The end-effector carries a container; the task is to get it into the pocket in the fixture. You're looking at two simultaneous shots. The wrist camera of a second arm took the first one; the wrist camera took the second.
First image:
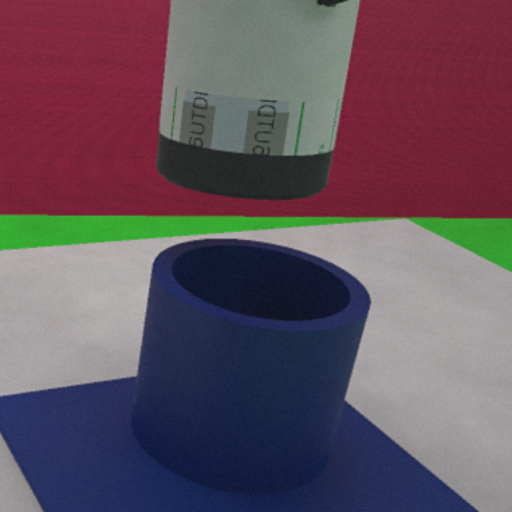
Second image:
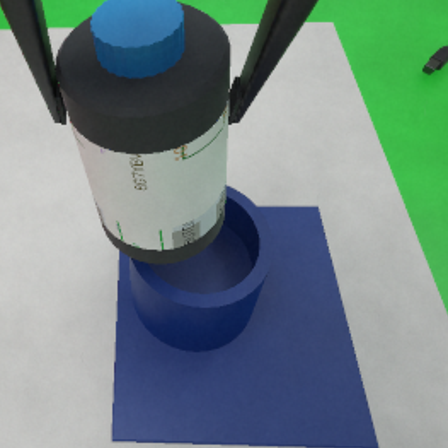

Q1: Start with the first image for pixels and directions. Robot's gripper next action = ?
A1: Tilt the container's upper end 3° to the right and 4° toward the viewer, pivoting on its bottom. Move the container 13.1 mm to the right and 14.6 mm toward the viewer. Then slide it straight in.
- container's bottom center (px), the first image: (239, 179)
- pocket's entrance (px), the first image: (260, 279)
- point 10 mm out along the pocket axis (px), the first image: (265, 252)
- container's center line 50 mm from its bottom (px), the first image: (260, 24)
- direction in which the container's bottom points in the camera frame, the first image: [-0.06, 0.92, 0.38]
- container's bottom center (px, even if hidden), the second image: (161, 209)
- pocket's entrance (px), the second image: (199, 237)
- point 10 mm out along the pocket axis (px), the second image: (200, 227)
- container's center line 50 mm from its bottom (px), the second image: (152, 139)
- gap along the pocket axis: 28.8 mm
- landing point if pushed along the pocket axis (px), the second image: (161, 240)
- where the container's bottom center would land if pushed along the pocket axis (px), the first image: (225, 257)
